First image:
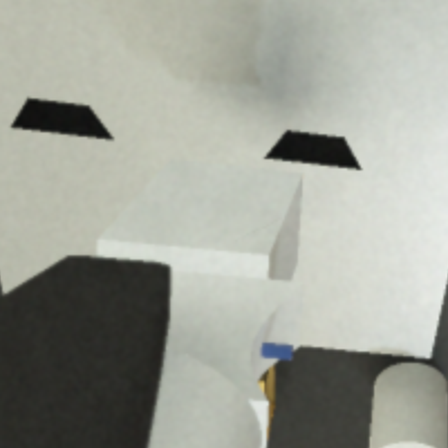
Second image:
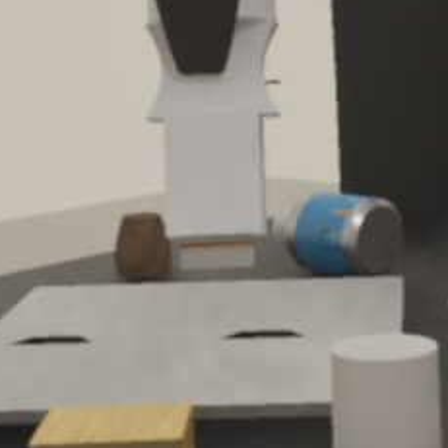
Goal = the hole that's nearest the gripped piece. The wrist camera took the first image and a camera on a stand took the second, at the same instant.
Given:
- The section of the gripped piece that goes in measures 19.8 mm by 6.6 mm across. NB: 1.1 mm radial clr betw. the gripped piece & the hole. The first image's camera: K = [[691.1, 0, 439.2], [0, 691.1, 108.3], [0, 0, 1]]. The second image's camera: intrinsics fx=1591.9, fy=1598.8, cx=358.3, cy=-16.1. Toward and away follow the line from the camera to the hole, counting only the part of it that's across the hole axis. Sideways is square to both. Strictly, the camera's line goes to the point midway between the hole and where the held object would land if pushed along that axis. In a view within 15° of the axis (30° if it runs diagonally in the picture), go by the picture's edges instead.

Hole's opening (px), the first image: (314,149)
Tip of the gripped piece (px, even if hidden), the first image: (246,193)
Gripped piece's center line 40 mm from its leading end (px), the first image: (184,302)
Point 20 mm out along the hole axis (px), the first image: (300,201)
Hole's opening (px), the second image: (263,334)
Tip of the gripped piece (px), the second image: (218,268)
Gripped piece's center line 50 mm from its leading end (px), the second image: (213,83)
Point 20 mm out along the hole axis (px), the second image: (261,260)
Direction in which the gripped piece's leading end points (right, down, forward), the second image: [0.04, 0.98, -0.20]
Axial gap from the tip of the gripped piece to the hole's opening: 18.4 mm
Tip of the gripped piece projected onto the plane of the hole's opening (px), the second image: (221,336)
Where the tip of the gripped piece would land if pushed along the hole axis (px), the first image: (264,146)
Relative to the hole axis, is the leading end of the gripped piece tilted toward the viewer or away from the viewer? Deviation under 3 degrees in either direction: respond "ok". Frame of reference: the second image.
Toward
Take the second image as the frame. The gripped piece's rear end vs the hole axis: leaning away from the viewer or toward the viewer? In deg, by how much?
Away, 12.3 degrees
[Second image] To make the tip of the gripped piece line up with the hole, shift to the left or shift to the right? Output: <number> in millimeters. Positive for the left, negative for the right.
-11.5
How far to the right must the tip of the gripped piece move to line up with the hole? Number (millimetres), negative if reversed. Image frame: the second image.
11.5
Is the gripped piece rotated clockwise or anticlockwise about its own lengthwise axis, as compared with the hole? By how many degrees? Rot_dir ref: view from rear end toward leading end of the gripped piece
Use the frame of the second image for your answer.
Anticlockwise, 1.7 degrees
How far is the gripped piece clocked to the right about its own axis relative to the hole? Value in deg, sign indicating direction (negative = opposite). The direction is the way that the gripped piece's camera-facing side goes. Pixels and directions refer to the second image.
1.7
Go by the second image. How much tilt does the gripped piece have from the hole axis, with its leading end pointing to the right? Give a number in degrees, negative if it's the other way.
-0.4
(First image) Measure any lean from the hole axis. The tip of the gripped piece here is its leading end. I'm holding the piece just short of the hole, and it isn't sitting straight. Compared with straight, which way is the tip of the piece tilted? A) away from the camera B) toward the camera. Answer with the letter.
A
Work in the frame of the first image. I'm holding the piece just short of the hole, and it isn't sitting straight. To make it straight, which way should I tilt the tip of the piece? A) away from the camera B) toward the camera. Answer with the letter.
B
